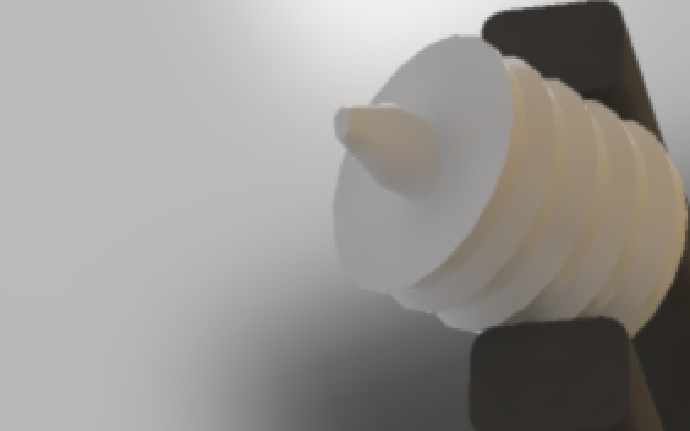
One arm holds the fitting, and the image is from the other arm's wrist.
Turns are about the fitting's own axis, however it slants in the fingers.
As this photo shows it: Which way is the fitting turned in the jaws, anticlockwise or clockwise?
Anticlockwise

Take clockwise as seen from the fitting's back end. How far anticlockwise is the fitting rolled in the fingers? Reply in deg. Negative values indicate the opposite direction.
-16.9

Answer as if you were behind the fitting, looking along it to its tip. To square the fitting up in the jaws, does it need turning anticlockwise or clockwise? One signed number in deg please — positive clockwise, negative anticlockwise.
-16.9

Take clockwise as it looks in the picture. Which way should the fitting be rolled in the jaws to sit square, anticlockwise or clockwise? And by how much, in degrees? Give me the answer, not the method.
Clockwise, 16.9°
